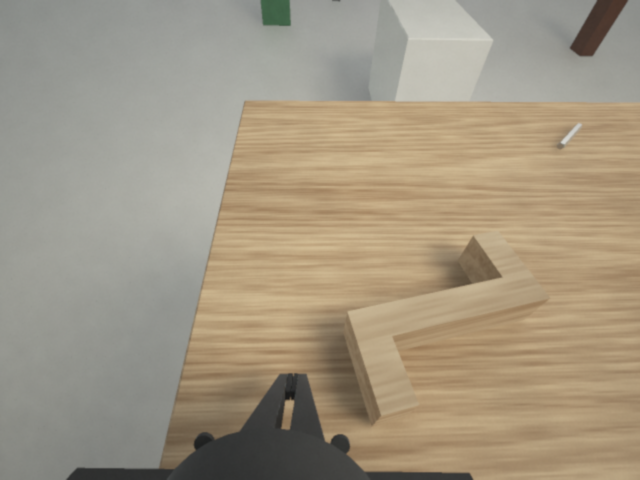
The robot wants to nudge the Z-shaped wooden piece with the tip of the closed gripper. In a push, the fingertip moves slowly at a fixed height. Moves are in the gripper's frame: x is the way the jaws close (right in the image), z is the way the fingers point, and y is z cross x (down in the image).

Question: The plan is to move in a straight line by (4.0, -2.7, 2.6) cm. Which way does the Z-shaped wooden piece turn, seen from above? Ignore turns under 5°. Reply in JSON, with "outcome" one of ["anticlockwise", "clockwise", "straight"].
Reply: {"outcome": "clockwise"}

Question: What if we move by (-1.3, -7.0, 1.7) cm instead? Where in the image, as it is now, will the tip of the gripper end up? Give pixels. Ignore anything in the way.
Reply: (273, 232)
